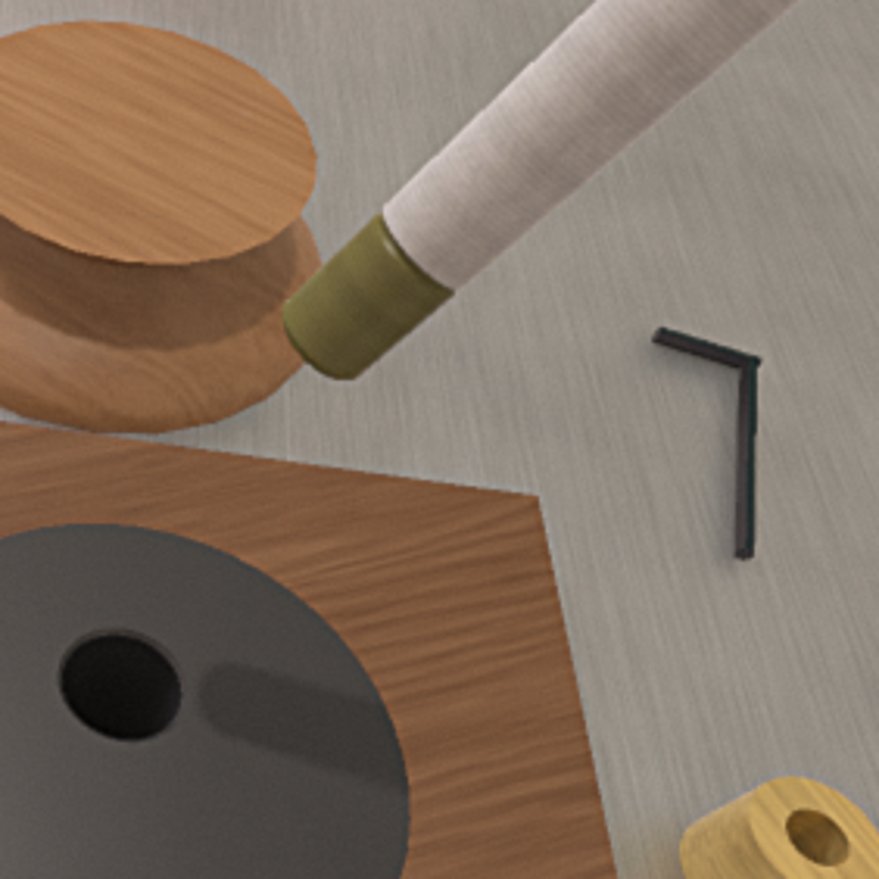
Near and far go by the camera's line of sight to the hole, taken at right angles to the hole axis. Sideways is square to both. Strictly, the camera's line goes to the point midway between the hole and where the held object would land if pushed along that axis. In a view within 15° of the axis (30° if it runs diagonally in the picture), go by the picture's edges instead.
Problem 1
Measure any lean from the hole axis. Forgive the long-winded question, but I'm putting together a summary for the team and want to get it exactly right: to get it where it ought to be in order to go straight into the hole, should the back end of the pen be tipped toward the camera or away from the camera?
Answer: Toward
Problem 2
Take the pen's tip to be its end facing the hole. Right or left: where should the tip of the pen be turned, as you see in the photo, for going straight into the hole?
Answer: right
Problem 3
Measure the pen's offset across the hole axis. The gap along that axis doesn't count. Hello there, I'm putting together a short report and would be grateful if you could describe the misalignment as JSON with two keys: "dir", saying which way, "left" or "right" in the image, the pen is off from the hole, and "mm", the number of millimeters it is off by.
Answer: {"dir": "right", "mm": 1.7}
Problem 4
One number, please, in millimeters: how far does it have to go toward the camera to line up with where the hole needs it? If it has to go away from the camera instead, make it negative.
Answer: +13.9 mm
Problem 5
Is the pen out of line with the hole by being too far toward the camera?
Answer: No
